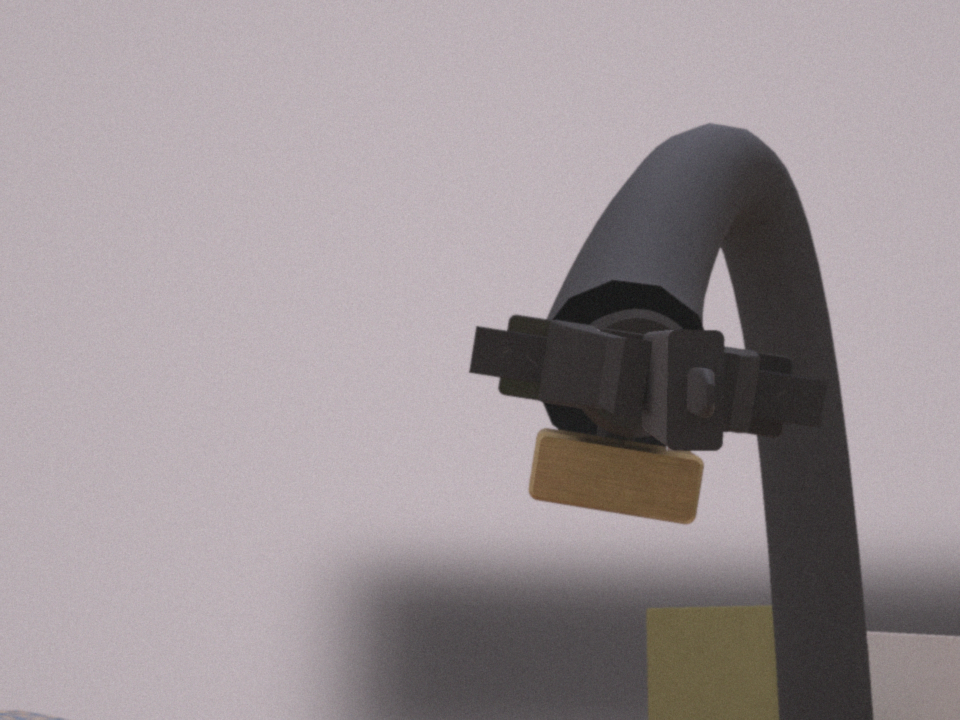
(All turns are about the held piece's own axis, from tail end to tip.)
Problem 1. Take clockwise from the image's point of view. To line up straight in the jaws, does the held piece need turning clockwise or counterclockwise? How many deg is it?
Clockwise, 8 degrees
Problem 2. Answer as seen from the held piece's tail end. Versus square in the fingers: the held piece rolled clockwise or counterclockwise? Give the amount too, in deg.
Clockwise, 8 degrees
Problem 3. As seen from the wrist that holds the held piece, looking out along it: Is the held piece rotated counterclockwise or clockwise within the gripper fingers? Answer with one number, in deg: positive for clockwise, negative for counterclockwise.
8
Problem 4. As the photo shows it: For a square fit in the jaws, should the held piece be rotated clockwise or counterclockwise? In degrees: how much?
Clockwise, 8 degrees
